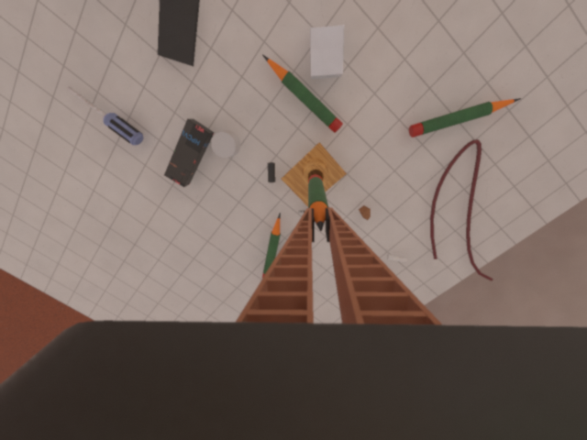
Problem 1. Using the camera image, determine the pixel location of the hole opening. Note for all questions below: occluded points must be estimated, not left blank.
[315, 177]
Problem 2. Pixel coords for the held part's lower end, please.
[315, 181]
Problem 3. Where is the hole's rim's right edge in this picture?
[323, 177]
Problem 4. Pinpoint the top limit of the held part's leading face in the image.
[315, 175]
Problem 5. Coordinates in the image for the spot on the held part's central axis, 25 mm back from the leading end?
[315, 187]
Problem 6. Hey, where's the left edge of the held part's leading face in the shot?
[309, 181]
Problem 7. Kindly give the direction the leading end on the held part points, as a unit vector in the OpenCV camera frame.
[0.06, -0.39, 0.92]
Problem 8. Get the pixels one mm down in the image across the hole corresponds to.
0.8
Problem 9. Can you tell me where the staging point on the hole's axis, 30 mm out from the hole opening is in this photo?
[316, 183]
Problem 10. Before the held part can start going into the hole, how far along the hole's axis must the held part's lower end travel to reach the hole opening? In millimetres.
Unclear when looking along the axis: about 13 to 41 mm. A look from the side would help.
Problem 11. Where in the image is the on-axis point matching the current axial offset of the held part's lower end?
[316, 182]
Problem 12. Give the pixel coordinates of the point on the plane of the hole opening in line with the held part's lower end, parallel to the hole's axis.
[314, 176]
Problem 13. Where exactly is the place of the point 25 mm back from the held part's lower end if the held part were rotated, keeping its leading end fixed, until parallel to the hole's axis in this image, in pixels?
[315, 187]
